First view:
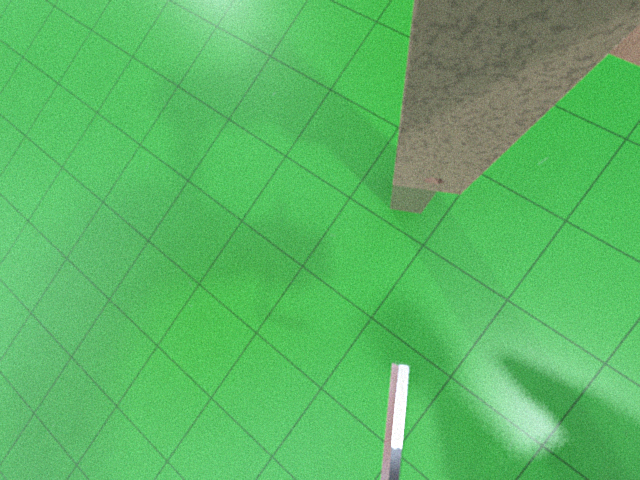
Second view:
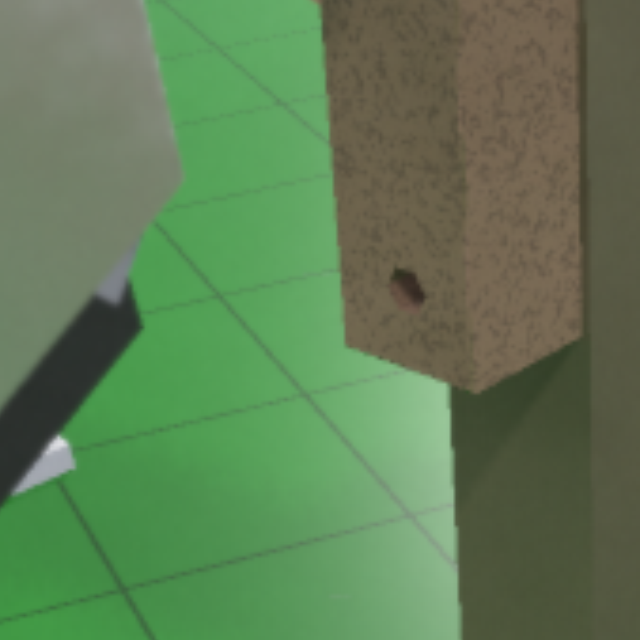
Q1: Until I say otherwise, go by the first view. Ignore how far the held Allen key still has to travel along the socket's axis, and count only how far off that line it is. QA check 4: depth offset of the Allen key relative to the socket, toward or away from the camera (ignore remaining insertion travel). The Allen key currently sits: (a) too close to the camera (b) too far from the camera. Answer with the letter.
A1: a
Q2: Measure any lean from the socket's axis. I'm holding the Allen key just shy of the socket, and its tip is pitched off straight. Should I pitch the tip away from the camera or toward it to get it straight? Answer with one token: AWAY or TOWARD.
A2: TOWARD
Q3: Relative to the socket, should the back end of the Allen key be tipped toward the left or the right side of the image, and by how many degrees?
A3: Toward the left side, 5 degrees
